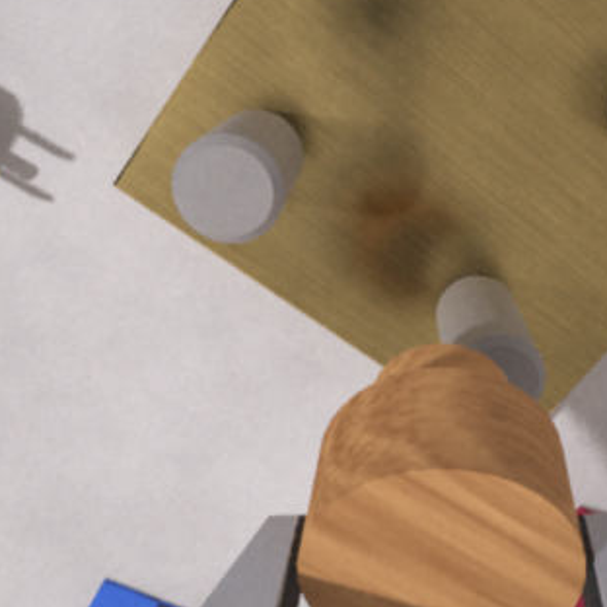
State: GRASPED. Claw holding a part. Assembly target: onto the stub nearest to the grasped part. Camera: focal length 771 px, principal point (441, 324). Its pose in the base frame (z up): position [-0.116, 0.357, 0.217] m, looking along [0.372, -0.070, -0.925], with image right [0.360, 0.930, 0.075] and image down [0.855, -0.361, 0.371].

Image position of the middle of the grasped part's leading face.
(441, 401)
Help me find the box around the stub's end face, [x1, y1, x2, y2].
[458, 346, 538, 419]
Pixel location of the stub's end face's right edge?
(538, 374)
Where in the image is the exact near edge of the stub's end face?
(490, 347)
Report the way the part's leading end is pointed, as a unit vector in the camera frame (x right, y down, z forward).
[0.00, -0.52, 0.85]
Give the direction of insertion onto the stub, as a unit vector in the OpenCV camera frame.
[-0.07, -0.37, 0.93]
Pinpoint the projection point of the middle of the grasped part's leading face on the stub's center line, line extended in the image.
(504, 400)
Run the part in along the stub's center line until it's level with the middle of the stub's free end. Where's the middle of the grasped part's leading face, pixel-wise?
(438, 384)
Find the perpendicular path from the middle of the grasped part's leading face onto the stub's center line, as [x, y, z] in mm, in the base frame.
[5.2, 12.7, 0.0]
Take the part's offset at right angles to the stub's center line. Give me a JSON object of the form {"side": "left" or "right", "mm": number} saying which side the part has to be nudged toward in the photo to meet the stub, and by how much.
{"side": "right", "mm": 13}
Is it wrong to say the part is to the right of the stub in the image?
Yes
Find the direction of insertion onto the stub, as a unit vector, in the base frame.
[0.00, 0.00, -1.00]
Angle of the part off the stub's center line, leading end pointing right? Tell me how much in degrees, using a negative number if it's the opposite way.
+6
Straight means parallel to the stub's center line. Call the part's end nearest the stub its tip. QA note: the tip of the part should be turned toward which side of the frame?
Left
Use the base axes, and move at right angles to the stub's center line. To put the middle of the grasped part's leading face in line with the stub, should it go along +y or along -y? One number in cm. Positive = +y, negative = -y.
+1.3
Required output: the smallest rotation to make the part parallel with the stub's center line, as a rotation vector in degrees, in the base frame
[-7, -8, 0]
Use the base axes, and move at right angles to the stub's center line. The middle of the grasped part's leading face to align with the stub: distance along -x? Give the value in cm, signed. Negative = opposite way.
-0.5
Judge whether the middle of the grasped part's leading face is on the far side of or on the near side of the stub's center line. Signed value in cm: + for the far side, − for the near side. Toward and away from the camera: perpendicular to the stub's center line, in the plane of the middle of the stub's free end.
-0.3
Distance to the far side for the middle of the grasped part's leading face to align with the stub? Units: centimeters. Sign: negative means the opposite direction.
+0.3
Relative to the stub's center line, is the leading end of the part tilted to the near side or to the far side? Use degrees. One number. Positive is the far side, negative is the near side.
-9
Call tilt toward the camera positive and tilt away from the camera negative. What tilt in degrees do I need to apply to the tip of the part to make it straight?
-9°
